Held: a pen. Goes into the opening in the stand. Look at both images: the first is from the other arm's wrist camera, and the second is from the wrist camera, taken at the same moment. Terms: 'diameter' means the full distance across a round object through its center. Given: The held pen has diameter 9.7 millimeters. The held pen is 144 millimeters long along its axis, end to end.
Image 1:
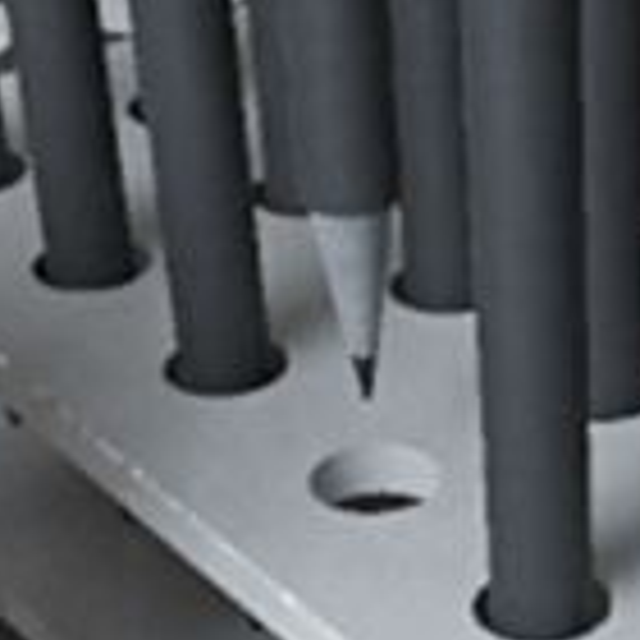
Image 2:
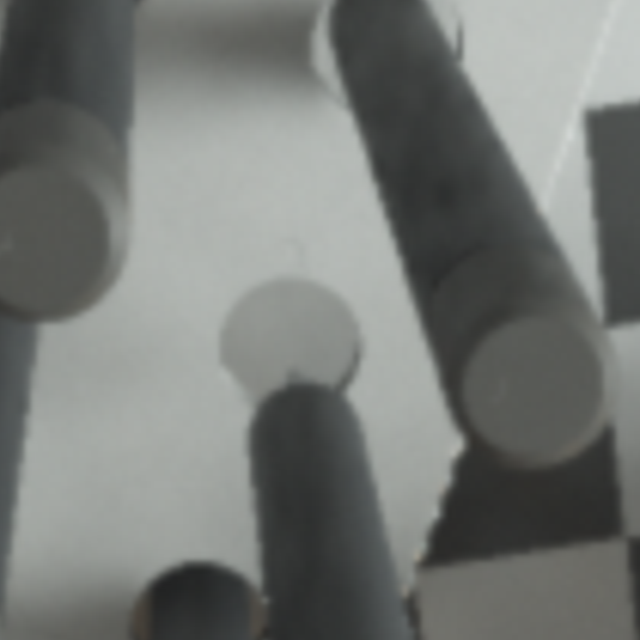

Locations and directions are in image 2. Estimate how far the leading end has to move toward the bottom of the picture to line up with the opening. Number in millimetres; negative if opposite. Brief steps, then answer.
Leading end at (293, 374), opening at (290, 348)
Gap along the axis ≈ 8.6 mm
Pushed straight in, it lands at (289, 349)
Its miss has a component of 1.1 px toward the bottom of the picture
Scale that way ≈ 10.78 px/mm
Offset = 1.1 / 10.78 = 0.1 mm
=> -0.1
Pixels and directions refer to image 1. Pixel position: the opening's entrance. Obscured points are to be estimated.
(374, 478)
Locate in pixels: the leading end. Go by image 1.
(367, 397)
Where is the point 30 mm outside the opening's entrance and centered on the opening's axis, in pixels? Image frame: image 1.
(350, 180)
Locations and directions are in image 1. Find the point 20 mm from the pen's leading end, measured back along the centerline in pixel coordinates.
(350, 195)
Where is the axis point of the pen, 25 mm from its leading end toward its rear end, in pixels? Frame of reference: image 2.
(307, 455)
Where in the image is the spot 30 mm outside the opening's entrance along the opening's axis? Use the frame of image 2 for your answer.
(305, 441)
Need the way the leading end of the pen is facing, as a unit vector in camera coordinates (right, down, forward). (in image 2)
[0.00, -0.43, 0.90]
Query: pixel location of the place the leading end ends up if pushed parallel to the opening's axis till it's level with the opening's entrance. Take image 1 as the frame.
(374, 478)
